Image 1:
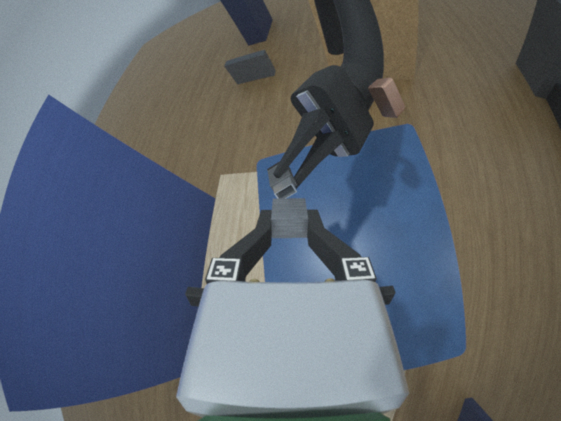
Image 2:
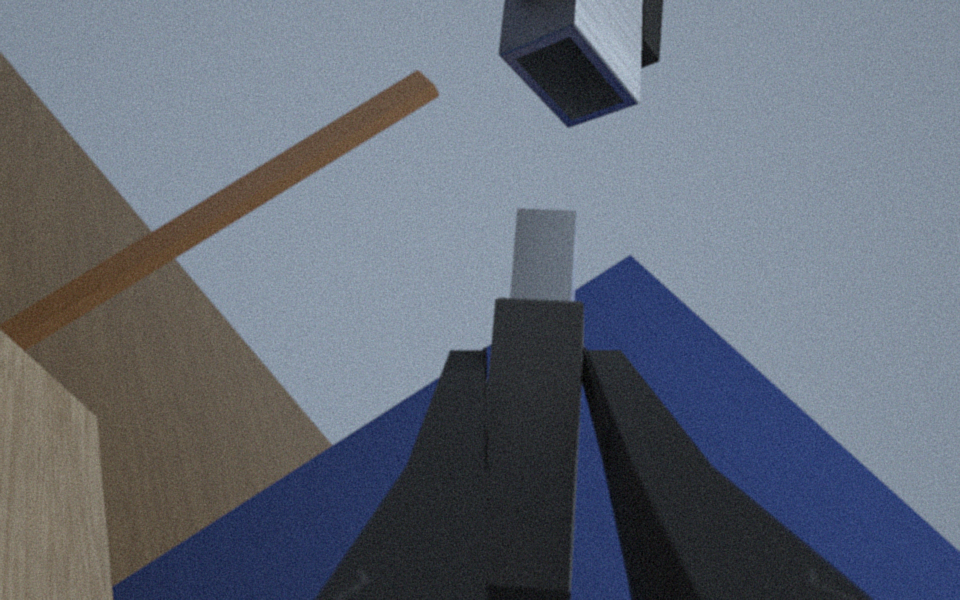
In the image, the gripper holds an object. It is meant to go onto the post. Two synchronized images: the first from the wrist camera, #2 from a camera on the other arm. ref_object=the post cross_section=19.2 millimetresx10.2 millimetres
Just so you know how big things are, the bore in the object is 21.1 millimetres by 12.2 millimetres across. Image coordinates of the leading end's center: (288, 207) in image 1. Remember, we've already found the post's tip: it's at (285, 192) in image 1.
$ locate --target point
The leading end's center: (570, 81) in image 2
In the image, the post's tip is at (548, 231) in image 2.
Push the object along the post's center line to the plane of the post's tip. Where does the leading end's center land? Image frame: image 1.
(284, 191)
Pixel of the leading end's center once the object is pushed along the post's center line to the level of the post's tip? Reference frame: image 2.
(561, 231)
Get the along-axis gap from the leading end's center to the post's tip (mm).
31.7 mm
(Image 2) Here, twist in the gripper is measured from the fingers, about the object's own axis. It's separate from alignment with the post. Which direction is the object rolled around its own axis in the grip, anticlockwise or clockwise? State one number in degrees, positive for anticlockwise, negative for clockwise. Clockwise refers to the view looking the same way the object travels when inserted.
0
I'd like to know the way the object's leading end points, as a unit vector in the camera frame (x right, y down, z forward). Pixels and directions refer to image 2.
[-0.10, 0.90, -0.44]
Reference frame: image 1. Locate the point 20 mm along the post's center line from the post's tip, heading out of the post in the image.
(288, 202)
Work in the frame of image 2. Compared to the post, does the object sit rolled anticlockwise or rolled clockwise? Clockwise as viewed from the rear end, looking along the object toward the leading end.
clockwise
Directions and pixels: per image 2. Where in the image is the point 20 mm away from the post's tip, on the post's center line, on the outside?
(555, 134)
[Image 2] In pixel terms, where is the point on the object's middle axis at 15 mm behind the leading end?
(574, 22)
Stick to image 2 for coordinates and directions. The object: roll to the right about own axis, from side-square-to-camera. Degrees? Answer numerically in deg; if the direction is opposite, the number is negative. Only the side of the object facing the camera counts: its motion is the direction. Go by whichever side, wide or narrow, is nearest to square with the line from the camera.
-33
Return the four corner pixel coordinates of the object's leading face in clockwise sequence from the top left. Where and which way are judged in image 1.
(272, 198), (305, 198), (304, 215), (273, 215)
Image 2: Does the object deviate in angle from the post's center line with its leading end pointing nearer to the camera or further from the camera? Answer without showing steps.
nearer
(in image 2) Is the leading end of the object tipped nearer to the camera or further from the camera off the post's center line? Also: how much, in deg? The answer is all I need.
nearer, 8 degrees
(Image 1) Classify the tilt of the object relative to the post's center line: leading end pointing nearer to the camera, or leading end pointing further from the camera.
nearer
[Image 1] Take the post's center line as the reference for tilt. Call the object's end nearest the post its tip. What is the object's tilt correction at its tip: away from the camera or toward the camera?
The tip needs 2° away from the camera.
